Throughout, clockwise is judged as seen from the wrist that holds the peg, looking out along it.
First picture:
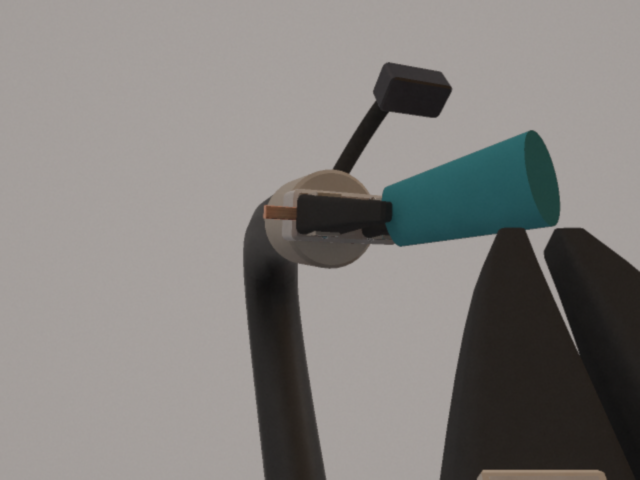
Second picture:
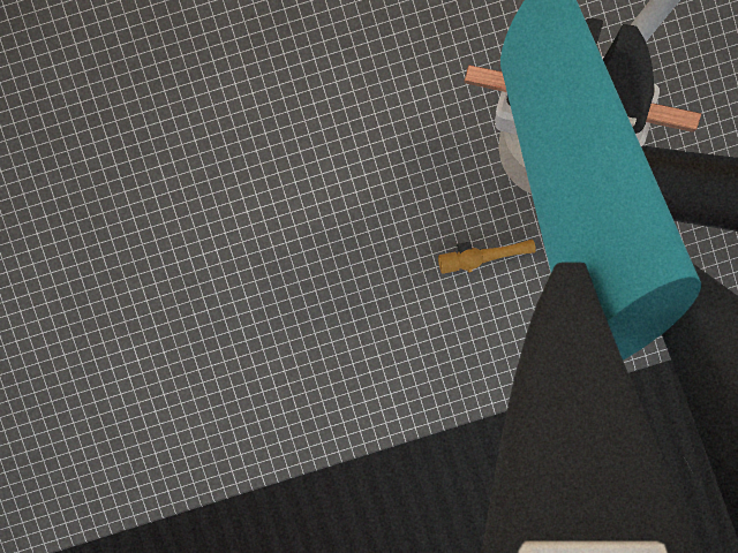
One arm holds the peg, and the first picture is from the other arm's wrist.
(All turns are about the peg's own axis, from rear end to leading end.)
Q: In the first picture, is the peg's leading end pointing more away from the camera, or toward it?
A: toward

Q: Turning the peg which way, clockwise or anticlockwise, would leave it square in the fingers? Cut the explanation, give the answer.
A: anticlockwise
